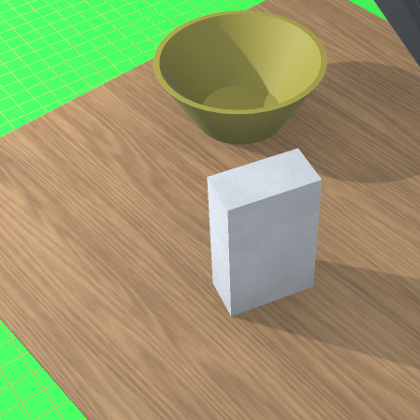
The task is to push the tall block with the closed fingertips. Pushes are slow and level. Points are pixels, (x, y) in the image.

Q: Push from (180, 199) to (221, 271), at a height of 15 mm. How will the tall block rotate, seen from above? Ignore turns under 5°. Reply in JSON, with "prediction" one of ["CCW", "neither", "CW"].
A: {"prediction": "CCW"}
